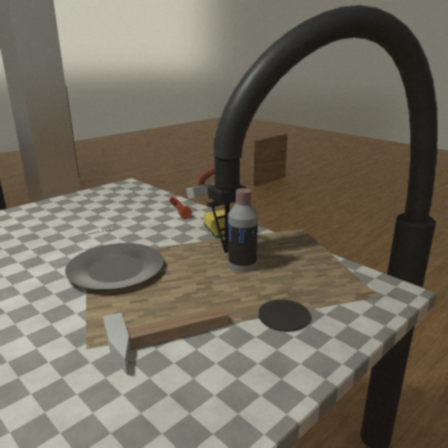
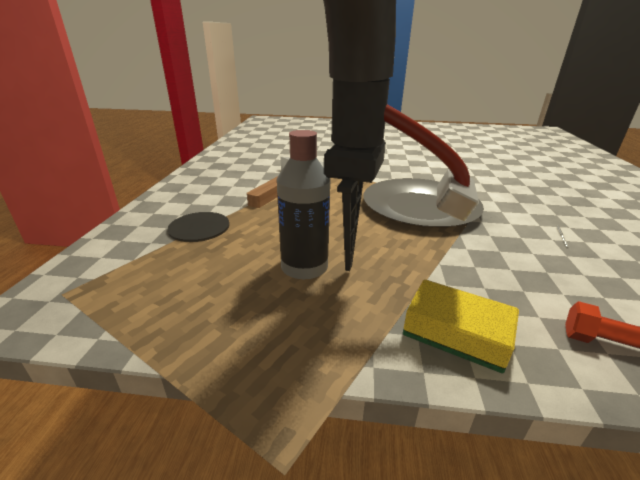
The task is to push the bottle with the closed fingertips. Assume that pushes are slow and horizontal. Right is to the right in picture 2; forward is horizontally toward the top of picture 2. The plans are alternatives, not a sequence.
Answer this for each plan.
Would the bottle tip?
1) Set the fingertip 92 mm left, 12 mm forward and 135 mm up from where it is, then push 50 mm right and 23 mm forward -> Yes.
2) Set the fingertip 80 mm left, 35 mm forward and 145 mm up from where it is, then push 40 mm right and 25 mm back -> Yes.
